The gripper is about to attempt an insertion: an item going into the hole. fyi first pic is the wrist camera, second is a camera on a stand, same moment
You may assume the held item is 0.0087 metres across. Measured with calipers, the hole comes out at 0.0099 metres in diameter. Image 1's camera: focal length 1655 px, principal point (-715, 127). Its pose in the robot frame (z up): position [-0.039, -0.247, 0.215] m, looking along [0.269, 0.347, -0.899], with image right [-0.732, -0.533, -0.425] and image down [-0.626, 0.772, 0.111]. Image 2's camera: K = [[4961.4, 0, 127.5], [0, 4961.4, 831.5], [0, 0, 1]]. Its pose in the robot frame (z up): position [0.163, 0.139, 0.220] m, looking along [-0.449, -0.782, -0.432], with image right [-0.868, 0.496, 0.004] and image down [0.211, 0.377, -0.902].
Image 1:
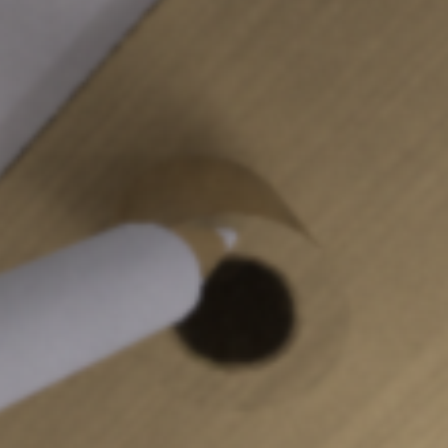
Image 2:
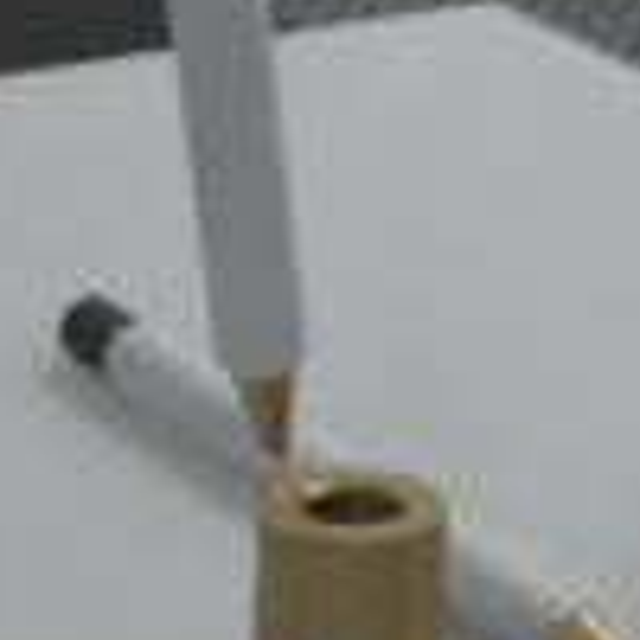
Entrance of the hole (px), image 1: (232, 313)
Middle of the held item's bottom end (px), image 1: (231, 235)
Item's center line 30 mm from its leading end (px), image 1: (75, 306)
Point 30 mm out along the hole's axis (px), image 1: (268, 398)
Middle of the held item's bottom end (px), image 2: (278, 479)
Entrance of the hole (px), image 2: (352, 503)
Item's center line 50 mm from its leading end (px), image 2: (227, 80)
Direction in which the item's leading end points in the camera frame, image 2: [0.11, 0.64, 0.76]
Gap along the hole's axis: 1.5 mm
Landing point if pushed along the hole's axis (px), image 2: (278, 493)
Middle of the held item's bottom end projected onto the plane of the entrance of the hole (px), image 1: (230, 232)
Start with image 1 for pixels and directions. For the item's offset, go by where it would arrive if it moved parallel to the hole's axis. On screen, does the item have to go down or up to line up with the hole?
Down
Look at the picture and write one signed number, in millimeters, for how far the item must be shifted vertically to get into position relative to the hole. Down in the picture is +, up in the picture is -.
+7.3 mm
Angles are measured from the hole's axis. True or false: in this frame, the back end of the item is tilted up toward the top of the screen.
False
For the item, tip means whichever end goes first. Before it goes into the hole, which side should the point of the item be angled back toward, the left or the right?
It should be angled back toward the left.
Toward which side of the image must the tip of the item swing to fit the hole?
Left
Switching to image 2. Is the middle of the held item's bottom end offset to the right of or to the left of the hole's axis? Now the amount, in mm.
Left, 7.0 mm
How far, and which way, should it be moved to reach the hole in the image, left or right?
7.0 mm right
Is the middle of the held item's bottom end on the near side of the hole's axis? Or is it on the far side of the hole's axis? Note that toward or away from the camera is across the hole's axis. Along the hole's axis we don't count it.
Far side
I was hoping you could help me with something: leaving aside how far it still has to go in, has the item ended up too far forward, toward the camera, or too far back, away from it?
back
